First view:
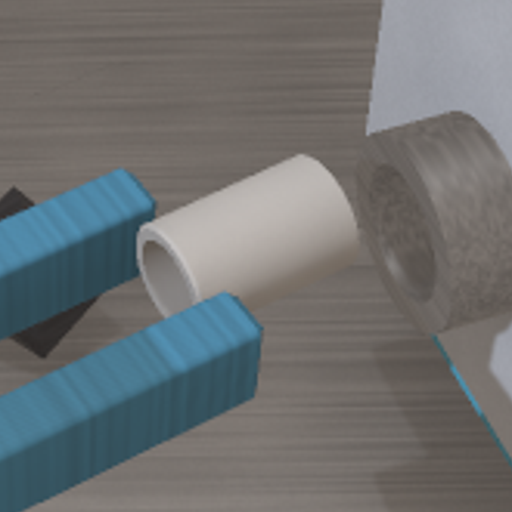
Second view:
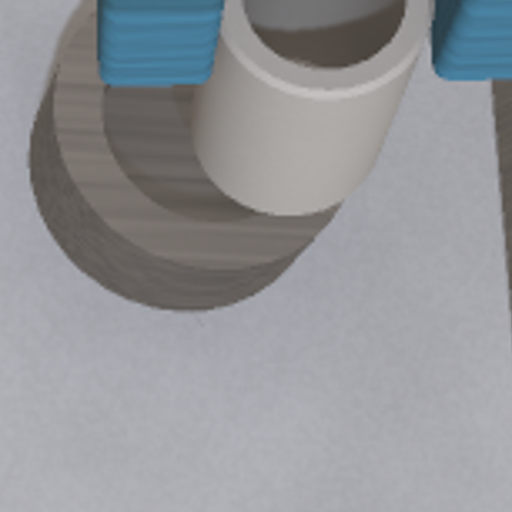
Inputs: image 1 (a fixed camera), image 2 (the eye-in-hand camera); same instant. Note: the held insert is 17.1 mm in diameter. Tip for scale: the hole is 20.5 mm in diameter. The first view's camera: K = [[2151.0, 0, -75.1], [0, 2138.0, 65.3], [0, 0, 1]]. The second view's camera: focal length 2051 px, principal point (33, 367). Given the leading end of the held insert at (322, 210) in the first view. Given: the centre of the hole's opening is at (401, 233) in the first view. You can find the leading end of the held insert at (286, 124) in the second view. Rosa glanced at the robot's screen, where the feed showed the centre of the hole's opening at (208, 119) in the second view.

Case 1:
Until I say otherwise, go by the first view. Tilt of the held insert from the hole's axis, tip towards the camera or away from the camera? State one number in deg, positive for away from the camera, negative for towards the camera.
7

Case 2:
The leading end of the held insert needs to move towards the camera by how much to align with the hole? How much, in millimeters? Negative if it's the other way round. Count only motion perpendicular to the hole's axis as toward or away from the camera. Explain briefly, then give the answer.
The first view: tip at (322, 210), hole at (401, 233)
The second view: tip at (286, 124), hole at (208, 119)
Let g be the gap along the axis, d the offset away from the first view's camera, and s the offset downward in the first view
s ≈ -6.1 mm
In the first view it looks 9.6 mm out along the axis: 0.94 g + 0.35 d = 9.6
In the second view it looks 3.4 mm out along the axis: 0.47 g + 0.88 d + 0.06 s = 3.4
Solving: g = 10.8 mm, d = -1.5 mm
Final answer: -1.5

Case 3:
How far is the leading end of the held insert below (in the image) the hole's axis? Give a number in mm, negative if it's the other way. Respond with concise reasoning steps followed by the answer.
Tip at (322, 210), hole at (401, 233)
Gap along the axis ≈ 10.8 mm
Pushed straight in, it lands at (392, 191)
Its miss has a component of 43.4 px up in the image
Scale that way ≈ 7.1 px/mm
Offset = 43.4 / 7.1 = 6.1 mm
Final answer: -6.1

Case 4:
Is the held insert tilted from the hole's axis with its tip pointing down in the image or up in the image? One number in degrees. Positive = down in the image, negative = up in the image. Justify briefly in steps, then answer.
Tip at (322, 210)
20 mm back along its center line: (202, 266)
If it were straight, that would be at (189, 247)
The difference has a component of 21.6 px down in the image
At about 7.26 px/mm, that's 21.6 / 7.26 = 3.0 mm
Its back end leans asin(3.0 / 20) = 9° that way, so its tip points up in the image
Final answer: -9

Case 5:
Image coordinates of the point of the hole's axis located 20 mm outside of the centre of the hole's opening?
(270, 270)

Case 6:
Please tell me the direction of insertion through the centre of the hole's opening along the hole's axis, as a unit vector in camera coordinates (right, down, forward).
[0.95, -0.25, 0.17]

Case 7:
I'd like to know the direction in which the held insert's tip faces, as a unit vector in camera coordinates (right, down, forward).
[0.88, -0.36, 0.31]

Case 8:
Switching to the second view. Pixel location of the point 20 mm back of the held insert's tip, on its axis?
(314, 25)

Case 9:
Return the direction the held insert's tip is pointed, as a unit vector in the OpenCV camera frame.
[0.01, 0.28, 0.96]

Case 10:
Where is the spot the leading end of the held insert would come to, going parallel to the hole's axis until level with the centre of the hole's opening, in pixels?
(251, 170)
